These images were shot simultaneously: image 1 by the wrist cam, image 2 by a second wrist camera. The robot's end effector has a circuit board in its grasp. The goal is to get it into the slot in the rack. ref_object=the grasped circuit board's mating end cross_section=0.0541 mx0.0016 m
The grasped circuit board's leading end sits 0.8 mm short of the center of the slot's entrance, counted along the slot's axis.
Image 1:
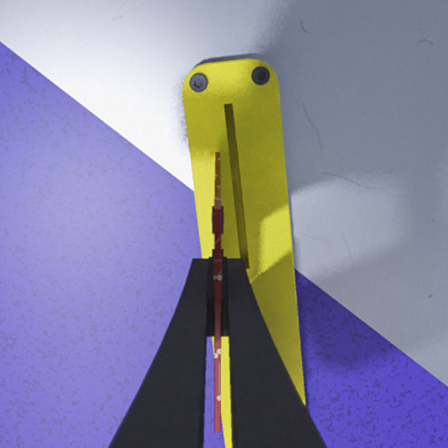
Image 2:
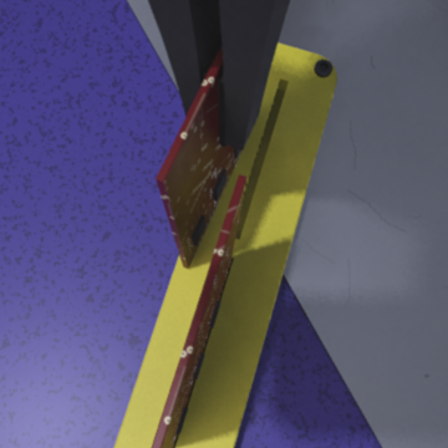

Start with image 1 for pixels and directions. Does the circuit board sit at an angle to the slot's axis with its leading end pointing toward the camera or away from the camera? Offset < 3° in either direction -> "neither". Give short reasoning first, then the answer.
If it were straight, the circuit board would be seen about 17° from end-on
It's seen about 19° from end-on
Its back end leans 19 - 17 = 2° away from the camera, so its leading end points toward the camera
Answer: neither
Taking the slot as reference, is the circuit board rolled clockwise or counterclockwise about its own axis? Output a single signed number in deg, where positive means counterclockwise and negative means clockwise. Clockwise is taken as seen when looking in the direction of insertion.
-6
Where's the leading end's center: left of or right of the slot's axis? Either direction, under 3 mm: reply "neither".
left
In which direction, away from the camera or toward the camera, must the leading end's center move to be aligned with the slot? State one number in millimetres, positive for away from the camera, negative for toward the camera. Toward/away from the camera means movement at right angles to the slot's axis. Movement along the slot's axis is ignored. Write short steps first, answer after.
Image 1: leading end at (217, 232), slot at (237, 189)
Image 2: leading end at (223, 187), slot at (260, 155)
Let g be the gap along the axis, d the offset away from image 1's camera, and s the offset to the right in image 1
s ≈ -8.8 mm
In image 1 it looks 12.1 mm out along the axis: 0.23 g + 0.97 d + 0.1 s = 12.1
In image 2 it looks -11.4 mm out along the axis: 0.45 g - 0.89 d = -11.4
Solving: g = 0.8 mm, d = 13.2 mm
Answer: -13.2
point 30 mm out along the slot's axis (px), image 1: (244, 213)
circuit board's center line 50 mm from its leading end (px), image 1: (217, 298)
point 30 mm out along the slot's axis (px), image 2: (273, 102)
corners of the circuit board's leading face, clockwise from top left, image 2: (254, 112), (258, 114), (189, 267), (184, 265)
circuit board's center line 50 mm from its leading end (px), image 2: (222, 95)
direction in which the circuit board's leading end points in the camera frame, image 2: [0.00, 0.25, 0.97]
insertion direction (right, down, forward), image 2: [-0.04, 0.26, 0.97]
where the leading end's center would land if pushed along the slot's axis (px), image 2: (222, 188)
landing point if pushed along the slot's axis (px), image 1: (217, 232)
